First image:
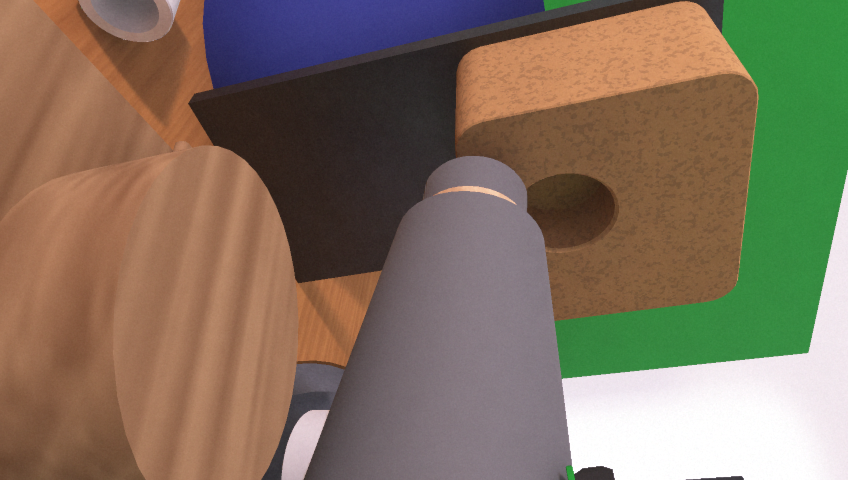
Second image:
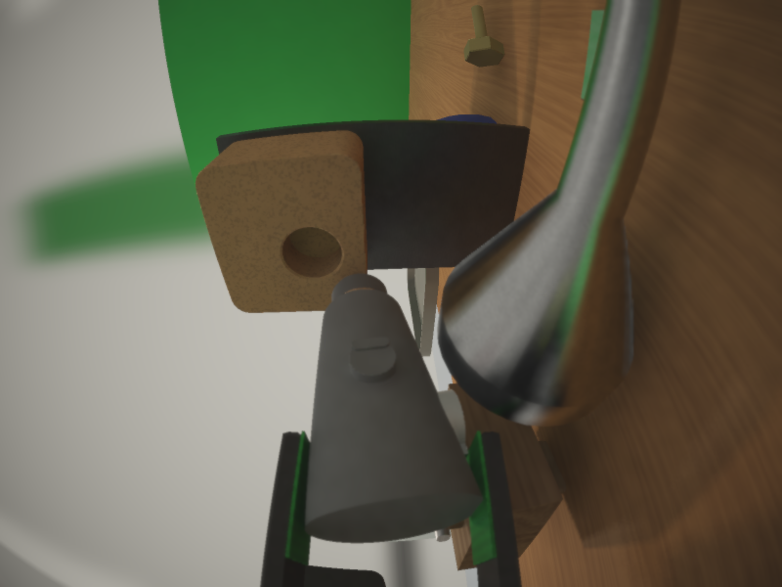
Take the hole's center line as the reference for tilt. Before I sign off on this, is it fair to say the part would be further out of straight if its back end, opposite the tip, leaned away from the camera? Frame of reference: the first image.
Yes

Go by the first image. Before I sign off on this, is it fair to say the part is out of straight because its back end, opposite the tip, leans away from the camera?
Yes

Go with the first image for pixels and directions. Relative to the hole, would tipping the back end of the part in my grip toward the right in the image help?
Yes

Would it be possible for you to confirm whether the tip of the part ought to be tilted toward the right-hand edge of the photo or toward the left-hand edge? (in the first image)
It ought to be tilted toward the left-hand edge.

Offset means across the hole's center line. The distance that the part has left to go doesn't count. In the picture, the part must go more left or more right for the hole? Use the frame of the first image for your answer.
More right

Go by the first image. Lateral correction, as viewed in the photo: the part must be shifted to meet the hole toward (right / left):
Right

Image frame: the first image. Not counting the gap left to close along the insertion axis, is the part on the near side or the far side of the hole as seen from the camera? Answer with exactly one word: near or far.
near
